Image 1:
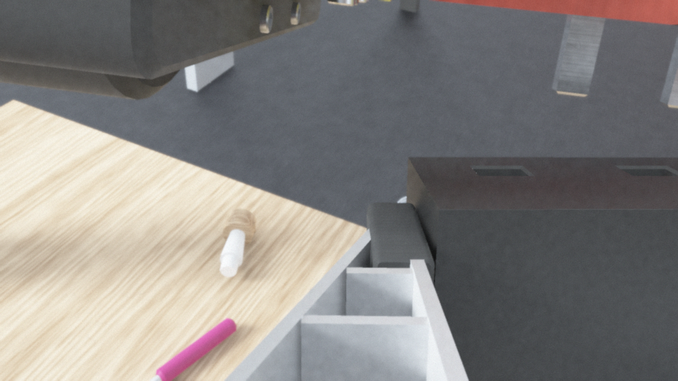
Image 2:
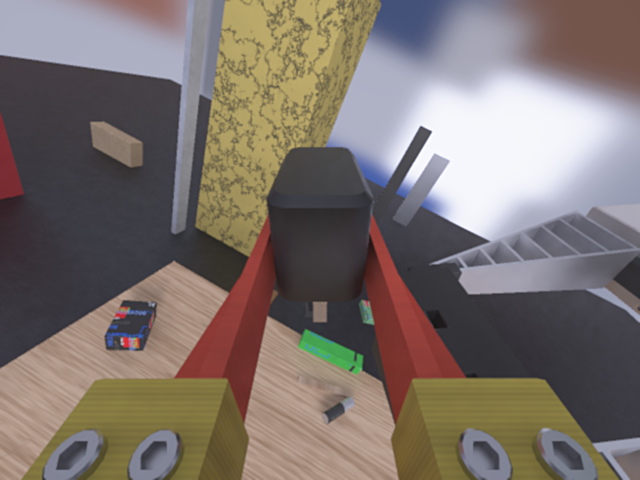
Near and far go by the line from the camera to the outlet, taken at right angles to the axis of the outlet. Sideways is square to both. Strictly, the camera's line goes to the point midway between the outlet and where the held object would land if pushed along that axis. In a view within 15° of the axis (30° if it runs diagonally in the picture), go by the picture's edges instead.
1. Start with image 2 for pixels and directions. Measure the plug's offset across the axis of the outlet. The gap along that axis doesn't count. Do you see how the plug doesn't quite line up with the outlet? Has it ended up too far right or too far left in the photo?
It's ended up too far left.
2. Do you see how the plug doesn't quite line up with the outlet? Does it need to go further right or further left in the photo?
It needs to go further right.
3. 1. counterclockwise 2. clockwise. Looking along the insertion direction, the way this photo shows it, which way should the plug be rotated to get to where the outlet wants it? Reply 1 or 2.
1
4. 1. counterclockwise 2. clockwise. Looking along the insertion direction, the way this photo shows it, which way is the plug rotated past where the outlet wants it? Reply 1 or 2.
2
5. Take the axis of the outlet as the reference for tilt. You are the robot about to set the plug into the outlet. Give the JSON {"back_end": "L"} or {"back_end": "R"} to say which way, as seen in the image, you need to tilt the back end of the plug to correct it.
{"back_end": "R"}
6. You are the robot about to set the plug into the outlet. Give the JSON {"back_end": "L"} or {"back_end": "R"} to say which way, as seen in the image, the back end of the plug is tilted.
{"back_end": "L"}
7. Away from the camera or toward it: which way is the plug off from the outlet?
away
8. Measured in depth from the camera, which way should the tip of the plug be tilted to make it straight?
Away from the camera
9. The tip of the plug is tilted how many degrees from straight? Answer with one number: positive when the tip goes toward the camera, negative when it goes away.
+5°
